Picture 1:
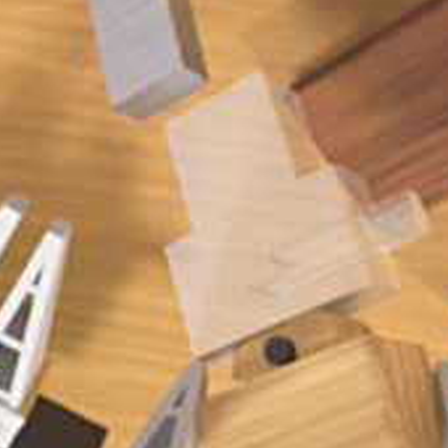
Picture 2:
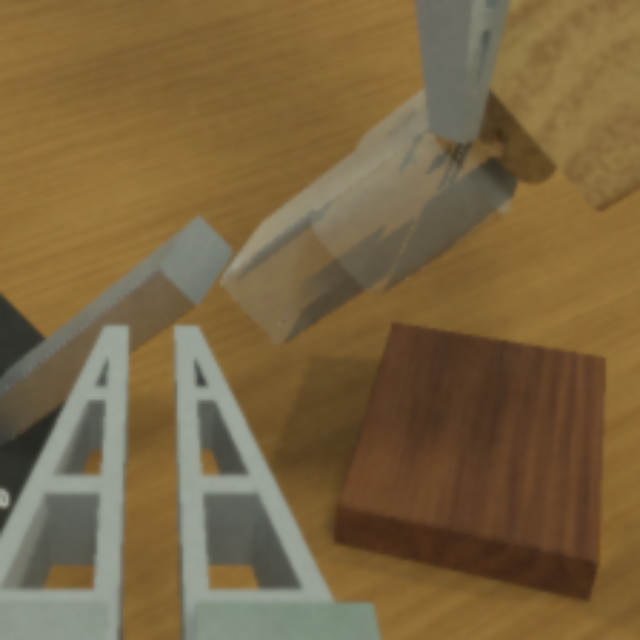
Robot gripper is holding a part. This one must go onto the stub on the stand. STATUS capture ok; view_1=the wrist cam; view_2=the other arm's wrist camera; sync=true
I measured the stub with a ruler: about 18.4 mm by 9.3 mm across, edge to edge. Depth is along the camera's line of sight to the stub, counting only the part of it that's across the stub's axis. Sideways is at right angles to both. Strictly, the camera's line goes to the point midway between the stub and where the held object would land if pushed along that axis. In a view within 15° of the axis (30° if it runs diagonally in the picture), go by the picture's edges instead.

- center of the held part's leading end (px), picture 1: [231, 108]
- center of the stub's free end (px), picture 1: [160, 95]
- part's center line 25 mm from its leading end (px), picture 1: [264, 218]
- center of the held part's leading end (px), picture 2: [270, 282]
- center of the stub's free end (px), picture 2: [197, 259]
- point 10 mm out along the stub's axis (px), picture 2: [235, 229]
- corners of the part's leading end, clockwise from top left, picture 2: [262, 220], [318, 281], [278, 350], [217, 283]
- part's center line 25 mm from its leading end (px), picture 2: [375, 206]
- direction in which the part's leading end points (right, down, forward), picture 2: [-0.62, 0.49, 0.61]
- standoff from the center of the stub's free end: 2 mm
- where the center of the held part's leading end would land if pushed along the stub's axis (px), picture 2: [262, 288]
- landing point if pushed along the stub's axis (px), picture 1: [228, 99]
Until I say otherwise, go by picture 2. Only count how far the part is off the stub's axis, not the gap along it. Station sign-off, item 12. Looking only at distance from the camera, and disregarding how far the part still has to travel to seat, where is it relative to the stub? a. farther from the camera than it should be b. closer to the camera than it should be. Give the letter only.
a
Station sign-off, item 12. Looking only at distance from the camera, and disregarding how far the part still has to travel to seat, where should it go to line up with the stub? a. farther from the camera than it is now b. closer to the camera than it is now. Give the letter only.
b
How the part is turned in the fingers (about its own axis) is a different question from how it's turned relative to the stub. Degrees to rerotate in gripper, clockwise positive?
+27°
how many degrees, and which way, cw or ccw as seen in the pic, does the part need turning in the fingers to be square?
27° cw
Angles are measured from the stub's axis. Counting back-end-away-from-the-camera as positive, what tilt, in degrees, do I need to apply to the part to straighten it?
-3 degrees
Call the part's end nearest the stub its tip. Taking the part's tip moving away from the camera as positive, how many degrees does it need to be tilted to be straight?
3°
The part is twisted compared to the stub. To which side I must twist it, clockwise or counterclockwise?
Counterclockwise
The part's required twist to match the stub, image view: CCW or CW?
CCW
